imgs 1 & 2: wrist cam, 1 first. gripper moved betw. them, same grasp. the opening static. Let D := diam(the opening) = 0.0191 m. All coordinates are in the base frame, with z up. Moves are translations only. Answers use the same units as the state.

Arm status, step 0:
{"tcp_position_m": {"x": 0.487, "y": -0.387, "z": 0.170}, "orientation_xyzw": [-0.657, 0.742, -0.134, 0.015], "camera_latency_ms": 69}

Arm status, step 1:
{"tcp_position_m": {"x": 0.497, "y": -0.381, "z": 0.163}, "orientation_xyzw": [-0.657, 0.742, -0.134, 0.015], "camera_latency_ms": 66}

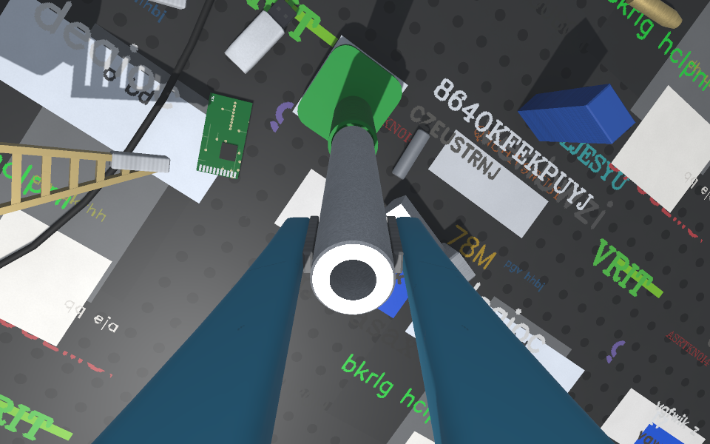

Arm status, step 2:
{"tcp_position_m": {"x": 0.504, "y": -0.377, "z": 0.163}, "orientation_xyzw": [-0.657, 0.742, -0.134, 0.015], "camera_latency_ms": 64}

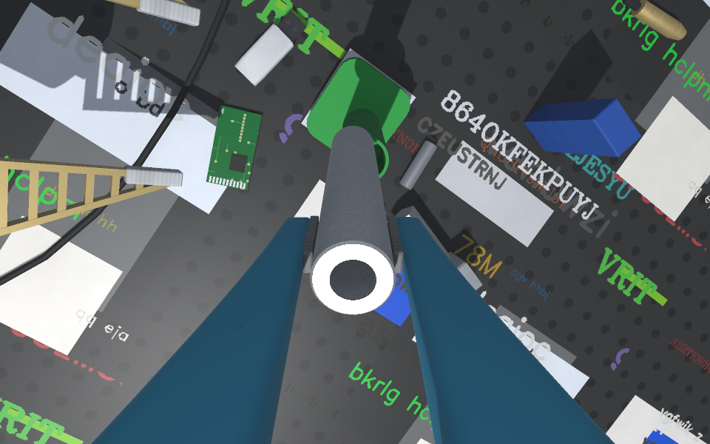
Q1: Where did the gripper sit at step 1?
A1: {"x": 0.497, "y": -0.381, "z": 0.163}
